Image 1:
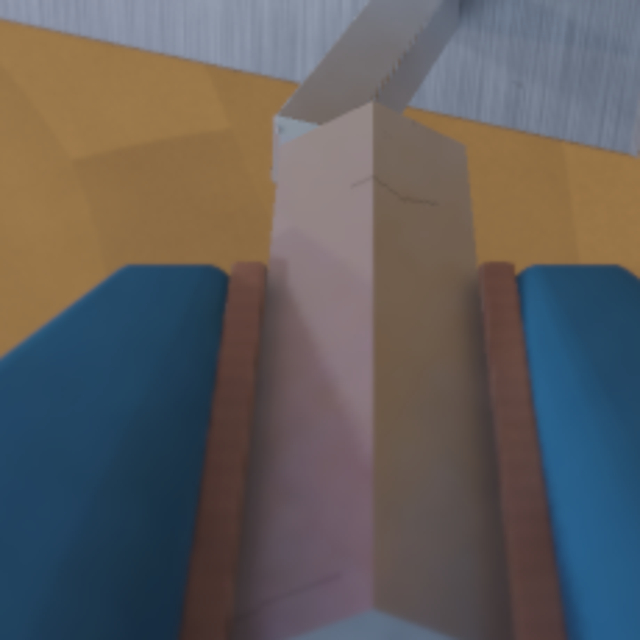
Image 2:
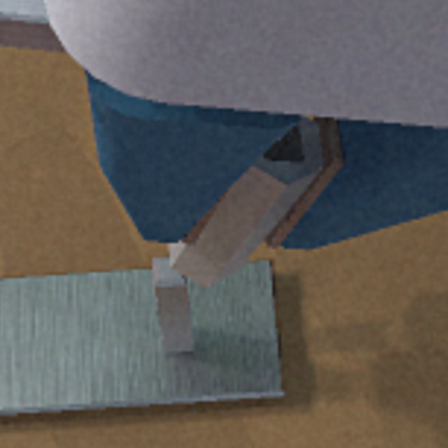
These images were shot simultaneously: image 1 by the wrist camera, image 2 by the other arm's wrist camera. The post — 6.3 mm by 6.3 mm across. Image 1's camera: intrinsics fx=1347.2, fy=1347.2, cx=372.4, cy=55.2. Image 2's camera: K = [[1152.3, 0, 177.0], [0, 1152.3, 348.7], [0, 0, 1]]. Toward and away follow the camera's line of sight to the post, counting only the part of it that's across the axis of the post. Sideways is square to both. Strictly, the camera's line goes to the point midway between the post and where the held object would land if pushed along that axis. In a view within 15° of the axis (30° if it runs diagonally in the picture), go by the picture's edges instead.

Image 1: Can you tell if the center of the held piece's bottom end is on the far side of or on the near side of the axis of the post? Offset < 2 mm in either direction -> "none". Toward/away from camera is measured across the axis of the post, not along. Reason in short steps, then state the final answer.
Image 1: leading end at [373, 185], post at [305, 165]
Image 2: leading end at [202, 251], post at [169, 268]
Let g be the gap along the axis, d the offset away from image 1's camera, and s the offset to the right in image 1
s ≈ 5.0 mm
In image 1 it looks -1.7 mm out along the axis: 0.62 g + 0.78 d - 0.03 s = -1.7
In image 2 it looks 2.5 mm out along the axis: 0.46 g - 0.77 d - 0.43 s = 2.5
Solving: g = 2.9 mm, d = -4.3 mm
Final answer: Near side

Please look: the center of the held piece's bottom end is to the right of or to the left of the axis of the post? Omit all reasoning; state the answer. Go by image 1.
Right
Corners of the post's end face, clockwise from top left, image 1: [274, 128], [339, 143], [336, 201], [273, 186]
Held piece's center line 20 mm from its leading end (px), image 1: [372, 388]
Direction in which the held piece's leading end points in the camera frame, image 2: [-0.28, 0.34, 0.90]
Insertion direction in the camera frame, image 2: [0.05, 0.40, 0.92]
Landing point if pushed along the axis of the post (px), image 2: [202, 258]
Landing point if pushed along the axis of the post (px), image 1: [385, 165]

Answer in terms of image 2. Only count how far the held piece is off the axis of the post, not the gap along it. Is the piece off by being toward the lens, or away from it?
Away from the lens, 1.5 mm.

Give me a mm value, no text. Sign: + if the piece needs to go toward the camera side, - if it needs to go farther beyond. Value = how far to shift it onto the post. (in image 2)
1.5

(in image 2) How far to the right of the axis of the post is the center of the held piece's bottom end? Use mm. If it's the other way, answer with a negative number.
6.4

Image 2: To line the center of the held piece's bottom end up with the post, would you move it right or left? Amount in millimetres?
Left, 6.4 mm
